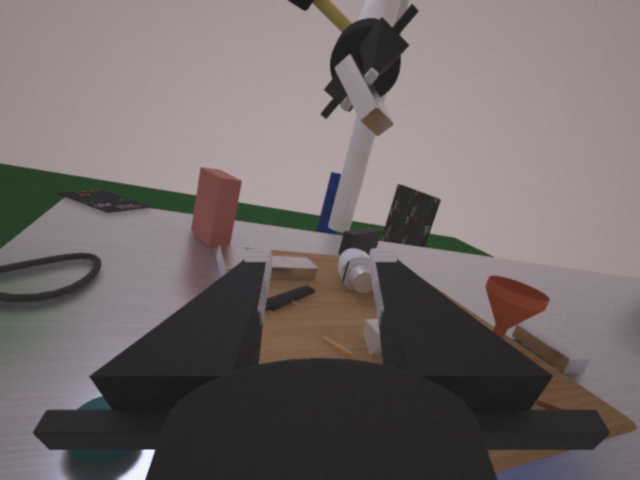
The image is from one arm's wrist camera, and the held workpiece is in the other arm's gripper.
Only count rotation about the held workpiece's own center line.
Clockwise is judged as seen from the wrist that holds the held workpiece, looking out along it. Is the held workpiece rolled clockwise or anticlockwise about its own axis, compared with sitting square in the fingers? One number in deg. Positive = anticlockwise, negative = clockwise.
13
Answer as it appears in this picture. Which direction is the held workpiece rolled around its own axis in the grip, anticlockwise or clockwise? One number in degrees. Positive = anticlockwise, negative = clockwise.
-13
